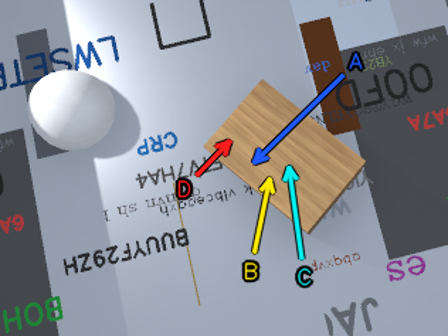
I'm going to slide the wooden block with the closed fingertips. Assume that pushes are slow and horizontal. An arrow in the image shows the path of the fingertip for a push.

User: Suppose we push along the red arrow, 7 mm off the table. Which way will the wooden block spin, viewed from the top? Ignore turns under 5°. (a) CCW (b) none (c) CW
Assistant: c
